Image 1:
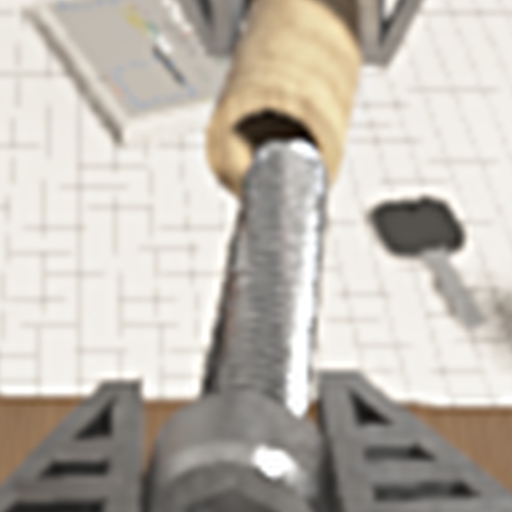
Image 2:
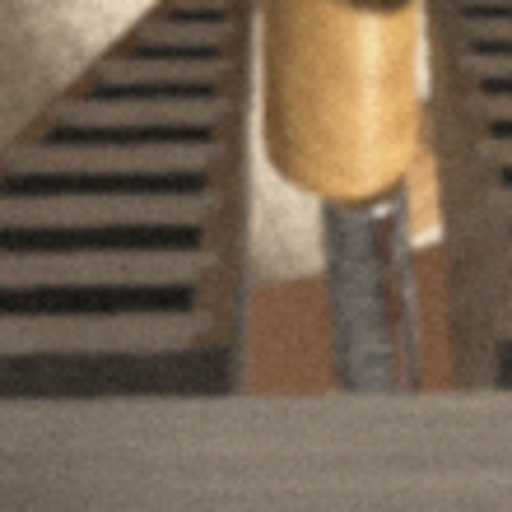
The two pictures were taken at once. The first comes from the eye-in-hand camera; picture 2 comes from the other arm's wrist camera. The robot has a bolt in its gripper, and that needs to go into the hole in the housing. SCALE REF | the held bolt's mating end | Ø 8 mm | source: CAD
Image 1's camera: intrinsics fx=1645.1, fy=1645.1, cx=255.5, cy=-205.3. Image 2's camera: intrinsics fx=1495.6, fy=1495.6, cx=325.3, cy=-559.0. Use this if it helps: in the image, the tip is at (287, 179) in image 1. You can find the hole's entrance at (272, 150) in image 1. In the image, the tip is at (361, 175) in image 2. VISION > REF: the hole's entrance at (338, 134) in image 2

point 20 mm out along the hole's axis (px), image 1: (235, 278)
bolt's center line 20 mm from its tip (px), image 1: (267, 307)
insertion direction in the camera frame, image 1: [0.16, -0.31, 0.94]
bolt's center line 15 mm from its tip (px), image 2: (371, 309)
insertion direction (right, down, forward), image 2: [0.00, -0.93, -0.36]
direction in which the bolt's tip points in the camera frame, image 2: [-0.07, -0.95, -0.31]
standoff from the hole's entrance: 4.7 mm
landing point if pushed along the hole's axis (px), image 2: (362, 134)
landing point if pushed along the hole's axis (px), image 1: (294, 152)
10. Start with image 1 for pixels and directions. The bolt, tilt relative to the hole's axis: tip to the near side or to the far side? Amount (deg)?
3° to the far side
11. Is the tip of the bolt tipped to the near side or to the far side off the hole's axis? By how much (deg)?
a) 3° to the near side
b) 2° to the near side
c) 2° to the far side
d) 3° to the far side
d
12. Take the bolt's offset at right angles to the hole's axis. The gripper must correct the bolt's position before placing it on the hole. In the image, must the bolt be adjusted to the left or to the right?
To the left
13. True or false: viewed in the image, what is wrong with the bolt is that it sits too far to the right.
True
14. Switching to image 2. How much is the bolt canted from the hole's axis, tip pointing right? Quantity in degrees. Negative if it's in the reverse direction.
-4
